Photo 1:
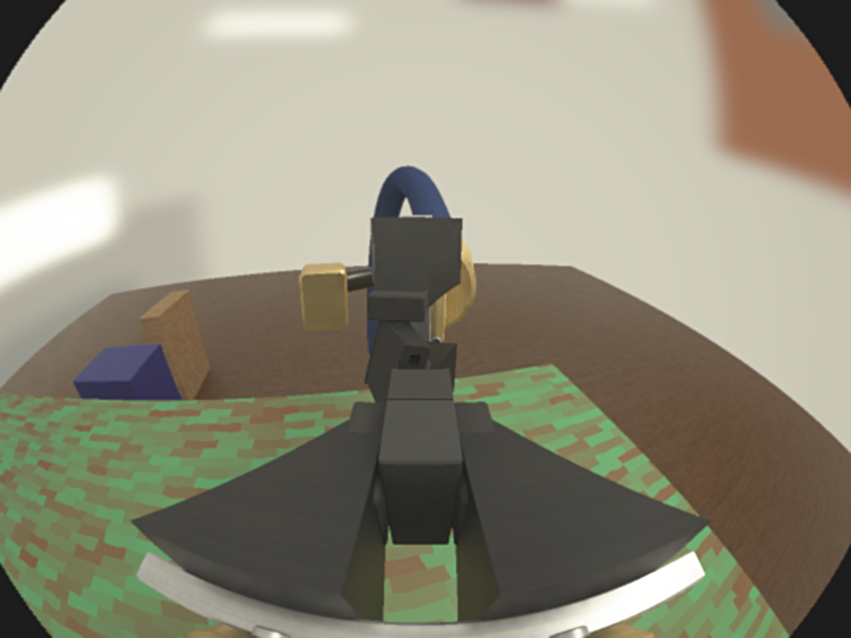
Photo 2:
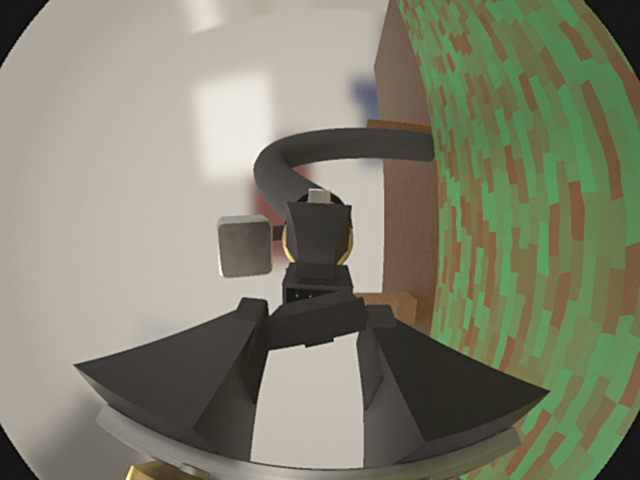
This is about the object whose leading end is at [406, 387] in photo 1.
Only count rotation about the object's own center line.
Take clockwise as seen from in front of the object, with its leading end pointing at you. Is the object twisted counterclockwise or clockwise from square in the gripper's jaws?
Clockwise
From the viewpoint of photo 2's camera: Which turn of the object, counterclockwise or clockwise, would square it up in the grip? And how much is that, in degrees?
Clockwise, 17 degrees
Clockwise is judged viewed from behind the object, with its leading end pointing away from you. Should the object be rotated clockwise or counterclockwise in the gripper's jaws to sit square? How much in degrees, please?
Clockwise, 17 degrees
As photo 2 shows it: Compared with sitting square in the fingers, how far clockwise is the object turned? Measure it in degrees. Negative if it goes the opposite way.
-17
